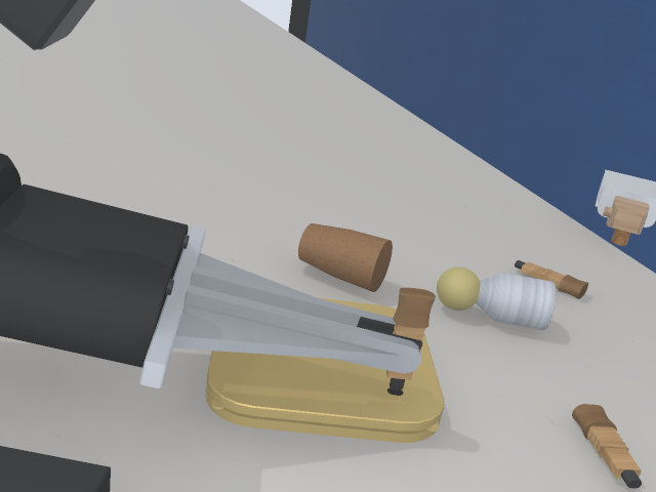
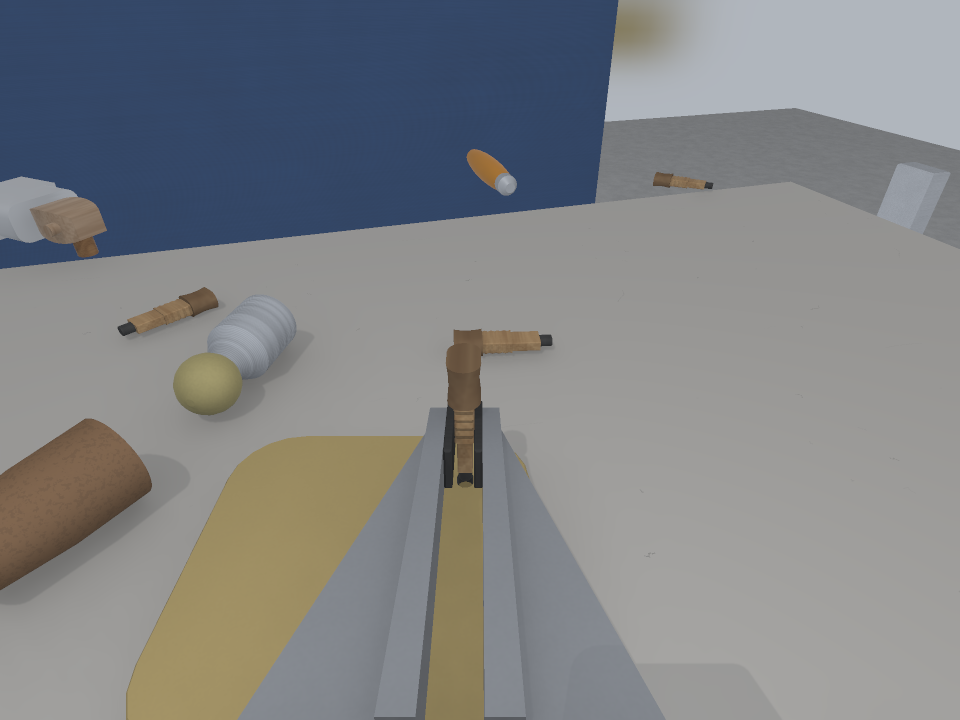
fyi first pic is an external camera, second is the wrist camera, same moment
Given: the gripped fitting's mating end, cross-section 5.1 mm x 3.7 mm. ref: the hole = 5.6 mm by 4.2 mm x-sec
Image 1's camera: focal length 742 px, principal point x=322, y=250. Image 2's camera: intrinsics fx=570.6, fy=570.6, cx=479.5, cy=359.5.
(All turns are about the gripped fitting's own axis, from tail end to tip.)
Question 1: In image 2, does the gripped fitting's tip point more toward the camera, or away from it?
away
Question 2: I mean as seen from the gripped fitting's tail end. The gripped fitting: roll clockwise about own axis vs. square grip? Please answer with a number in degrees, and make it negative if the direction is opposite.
0.0
